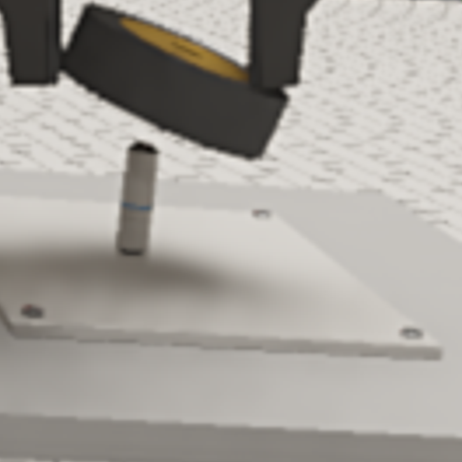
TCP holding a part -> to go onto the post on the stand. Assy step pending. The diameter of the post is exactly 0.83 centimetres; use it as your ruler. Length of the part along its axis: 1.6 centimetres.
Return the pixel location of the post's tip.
[144, 142]
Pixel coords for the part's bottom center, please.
[158, 111]
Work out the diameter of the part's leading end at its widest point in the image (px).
226 px
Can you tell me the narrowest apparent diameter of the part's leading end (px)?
34 px
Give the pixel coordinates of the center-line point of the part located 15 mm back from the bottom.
[185, 54]
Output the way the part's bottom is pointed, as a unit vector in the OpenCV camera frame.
[-0.40, 0.90, 0.18]
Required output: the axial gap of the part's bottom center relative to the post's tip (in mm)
10 mm
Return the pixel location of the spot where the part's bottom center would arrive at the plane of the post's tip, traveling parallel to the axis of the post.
[154, 150]
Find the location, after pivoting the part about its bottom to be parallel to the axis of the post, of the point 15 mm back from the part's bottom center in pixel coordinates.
[166, 49]
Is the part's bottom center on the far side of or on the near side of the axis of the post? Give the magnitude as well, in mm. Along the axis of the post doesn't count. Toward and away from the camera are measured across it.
Hard to tell from this view: somewhere between 18 mm to the near side and 1 mm to the far side. I'd look again from closer, or from another side.
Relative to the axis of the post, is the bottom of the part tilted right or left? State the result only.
Left
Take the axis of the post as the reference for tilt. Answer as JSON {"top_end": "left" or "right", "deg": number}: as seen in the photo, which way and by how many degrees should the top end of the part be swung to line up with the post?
{"top_end": "left", "deg": 18}
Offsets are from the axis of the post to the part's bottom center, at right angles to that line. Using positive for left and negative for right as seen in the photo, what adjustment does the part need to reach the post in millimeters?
+3 mm
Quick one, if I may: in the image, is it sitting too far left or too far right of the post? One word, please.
right
